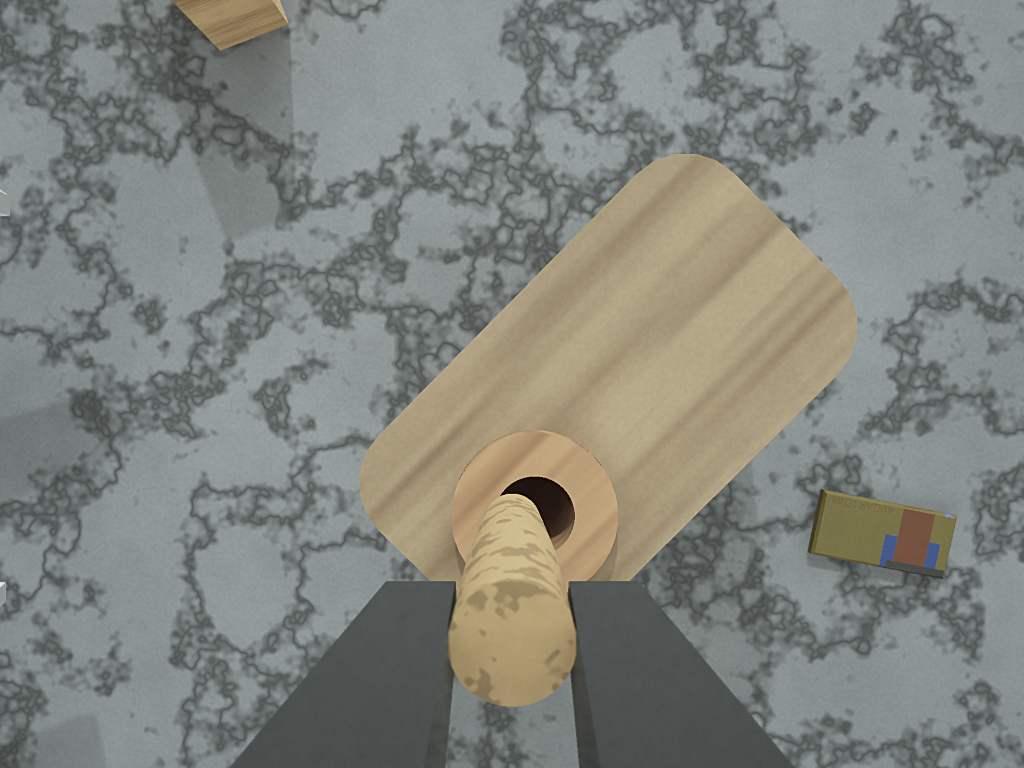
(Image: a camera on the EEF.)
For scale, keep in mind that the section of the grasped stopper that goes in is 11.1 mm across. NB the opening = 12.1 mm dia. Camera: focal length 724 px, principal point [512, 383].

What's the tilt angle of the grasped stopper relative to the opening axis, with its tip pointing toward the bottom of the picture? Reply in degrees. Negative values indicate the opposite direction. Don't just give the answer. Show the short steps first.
Tip at [512, 521]
30 mm back along its center line: [512, 597]
If it were straight, that would be at [511, 586]
The difference has a component of 10.7 px toward the bottom of the picture
At about 9.27 px/mm, that's 10.7 / 9.27 = 1.2 mm
Its rear end leans asin(1.2 / 30) = 2° that way, so its tip points toward the top of the picture
Answer: -2
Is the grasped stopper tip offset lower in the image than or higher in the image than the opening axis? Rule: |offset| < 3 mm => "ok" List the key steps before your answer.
Tip at [512, 521], opening at [534, 516]
Gap along the axis ≈ 1.3 mm
Pushed straight in, it lands at [512, 519]
Its miss has a component of 3.3 px toward the bottom of the picture
Scale that way ≈ 6.63 px/mm
Offset = 3.3 / 6.63 = 0.5 mm
Answer: ok
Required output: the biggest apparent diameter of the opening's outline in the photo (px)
80
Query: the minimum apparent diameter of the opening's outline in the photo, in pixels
79
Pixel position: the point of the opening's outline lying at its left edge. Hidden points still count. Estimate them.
[494, 516]
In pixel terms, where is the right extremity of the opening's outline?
[574, 516]
